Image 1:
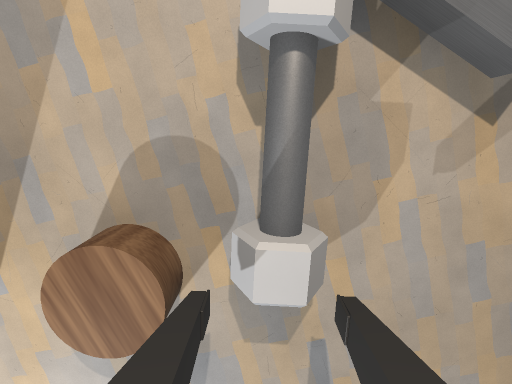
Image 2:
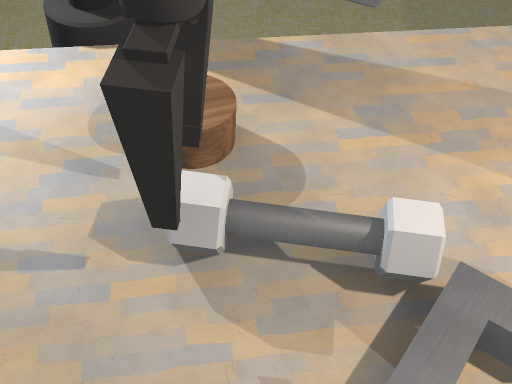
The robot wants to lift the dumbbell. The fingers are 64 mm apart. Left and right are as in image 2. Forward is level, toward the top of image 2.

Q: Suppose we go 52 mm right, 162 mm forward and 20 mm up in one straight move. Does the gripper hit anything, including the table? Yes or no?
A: No
